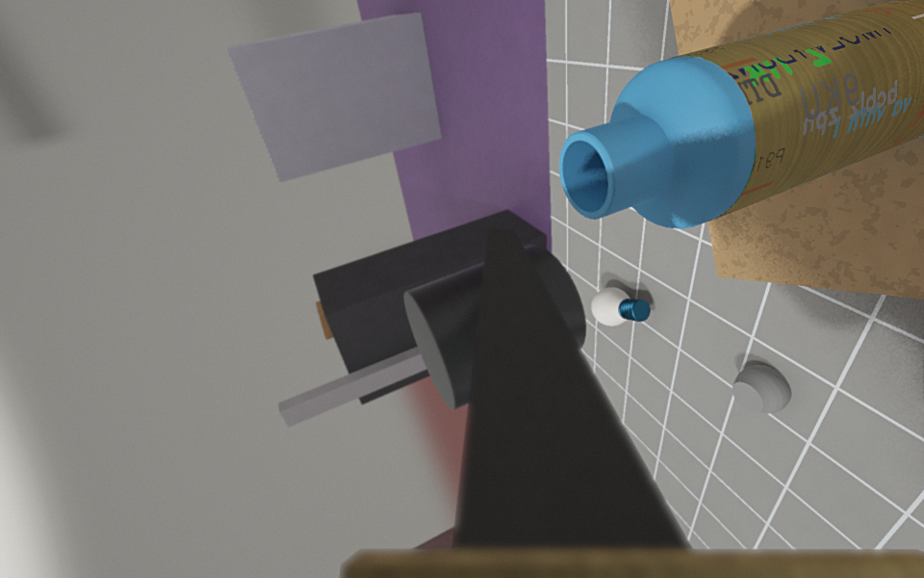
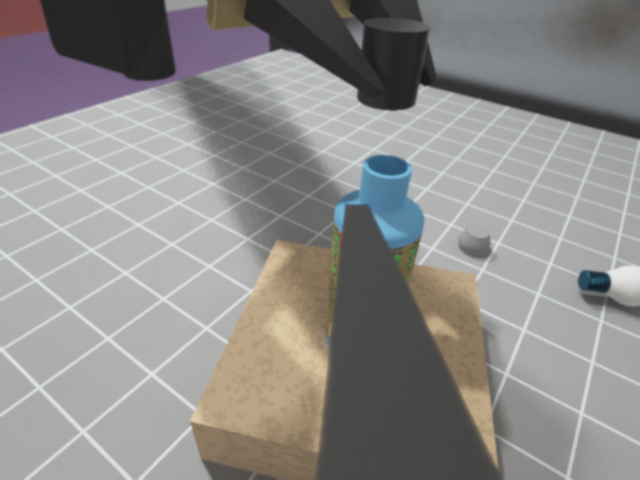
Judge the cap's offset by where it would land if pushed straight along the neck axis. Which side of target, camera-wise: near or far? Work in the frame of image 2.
Far.
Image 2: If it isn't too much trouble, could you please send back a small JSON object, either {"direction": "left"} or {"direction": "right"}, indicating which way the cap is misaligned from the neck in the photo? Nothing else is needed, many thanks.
{"direction": "left"}
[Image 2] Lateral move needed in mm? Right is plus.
4.2 mm
